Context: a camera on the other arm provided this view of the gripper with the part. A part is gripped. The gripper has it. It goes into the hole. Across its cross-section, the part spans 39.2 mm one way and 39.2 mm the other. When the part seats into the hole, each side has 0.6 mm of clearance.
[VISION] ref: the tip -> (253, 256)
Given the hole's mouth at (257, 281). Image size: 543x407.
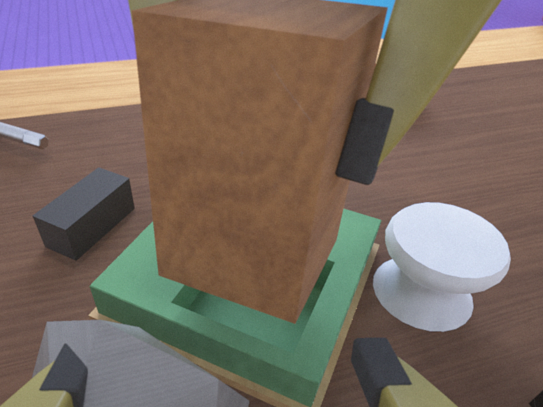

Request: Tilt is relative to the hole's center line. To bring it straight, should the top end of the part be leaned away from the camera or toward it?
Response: Lean it 7 degrees toward the camera.
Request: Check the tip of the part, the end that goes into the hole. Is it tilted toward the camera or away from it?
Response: Toward the camera
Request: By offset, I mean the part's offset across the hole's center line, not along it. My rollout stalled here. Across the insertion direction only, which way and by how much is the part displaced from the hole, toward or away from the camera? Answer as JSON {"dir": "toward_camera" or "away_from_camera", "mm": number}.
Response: {"dir": "toward_camera", "mm": 5.2}
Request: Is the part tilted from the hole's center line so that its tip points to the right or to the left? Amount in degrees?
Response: 0°
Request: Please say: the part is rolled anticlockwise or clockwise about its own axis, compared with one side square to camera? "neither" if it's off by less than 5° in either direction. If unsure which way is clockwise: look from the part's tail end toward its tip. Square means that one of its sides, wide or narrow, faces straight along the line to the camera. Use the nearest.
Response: Clockwise
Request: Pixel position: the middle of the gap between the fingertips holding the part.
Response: (254, 148)
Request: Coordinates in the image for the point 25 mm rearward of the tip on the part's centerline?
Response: (259, 179)
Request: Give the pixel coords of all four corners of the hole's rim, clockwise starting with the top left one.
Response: (229, 226), (335, 262), (293, 353), (170, 302)
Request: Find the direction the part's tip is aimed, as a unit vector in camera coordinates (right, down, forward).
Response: [-0.04, 0.78, 0.62]
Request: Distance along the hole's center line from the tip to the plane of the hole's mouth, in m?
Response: 0.0163 m
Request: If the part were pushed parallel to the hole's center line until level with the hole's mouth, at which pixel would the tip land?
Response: (250, 293)
